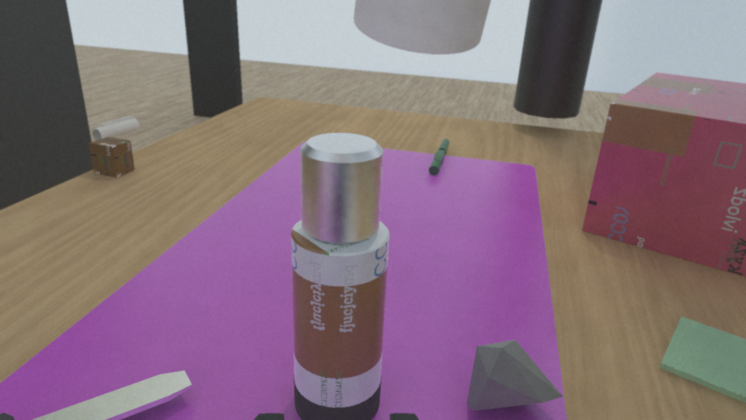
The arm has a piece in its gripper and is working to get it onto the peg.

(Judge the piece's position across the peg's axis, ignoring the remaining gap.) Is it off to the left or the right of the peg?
right
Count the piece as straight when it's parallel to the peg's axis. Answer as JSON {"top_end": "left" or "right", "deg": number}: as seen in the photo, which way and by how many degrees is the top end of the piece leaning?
{"top_end": "right", "deg": 5}
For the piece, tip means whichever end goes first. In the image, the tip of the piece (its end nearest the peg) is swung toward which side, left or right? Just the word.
left
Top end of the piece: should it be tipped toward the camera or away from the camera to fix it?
away
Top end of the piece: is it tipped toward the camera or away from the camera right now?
toward
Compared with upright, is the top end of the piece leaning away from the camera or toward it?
toward
